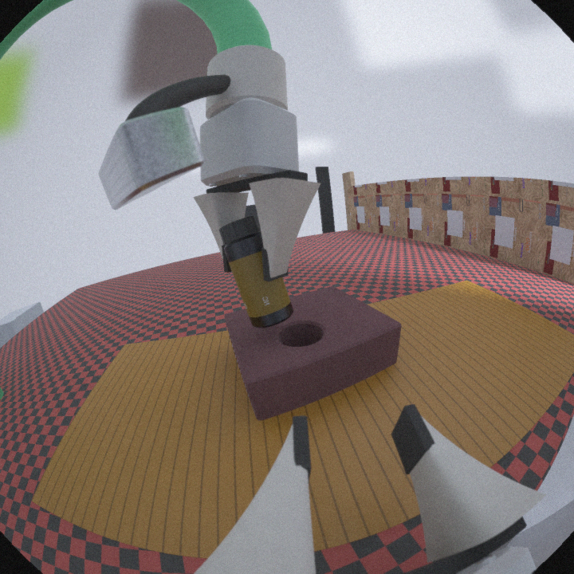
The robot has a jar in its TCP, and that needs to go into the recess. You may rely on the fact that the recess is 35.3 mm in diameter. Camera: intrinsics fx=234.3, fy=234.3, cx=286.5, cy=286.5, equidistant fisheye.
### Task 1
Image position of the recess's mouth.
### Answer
(300, 332)
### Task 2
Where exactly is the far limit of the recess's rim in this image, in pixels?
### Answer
(298, 321)
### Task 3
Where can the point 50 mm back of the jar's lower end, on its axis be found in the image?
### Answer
(250, 256)
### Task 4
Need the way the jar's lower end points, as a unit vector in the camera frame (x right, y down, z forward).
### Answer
[0.32, 0.93, 0.18]
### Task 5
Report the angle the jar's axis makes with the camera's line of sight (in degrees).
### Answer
73 deg
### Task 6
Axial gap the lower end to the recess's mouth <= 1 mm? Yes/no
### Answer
No
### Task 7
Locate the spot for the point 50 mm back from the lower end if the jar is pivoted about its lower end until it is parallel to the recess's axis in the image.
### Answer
(263, 254)
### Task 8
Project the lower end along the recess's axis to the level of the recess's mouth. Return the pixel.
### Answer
(276, 334)
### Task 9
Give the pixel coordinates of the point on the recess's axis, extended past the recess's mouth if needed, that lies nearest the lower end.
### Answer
(298, 316)
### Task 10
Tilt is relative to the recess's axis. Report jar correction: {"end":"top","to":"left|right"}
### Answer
{"end":"top","to":"right"}
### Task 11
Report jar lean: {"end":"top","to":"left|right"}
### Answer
{"end":"top","to":"left"}
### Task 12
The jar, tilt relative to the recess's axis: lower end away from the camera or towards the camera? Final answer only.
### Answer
Towards
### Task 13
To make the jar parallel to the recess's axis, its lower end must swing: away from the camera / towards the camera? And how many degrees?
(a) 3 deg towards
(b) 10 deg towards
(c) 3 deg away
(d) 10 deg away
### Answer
d
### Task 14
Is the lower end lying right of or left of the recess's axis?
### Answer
Left
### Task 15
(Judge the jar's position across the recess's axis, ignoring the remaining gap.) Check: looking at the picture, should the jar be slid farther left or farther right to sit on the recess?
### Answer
Farther right
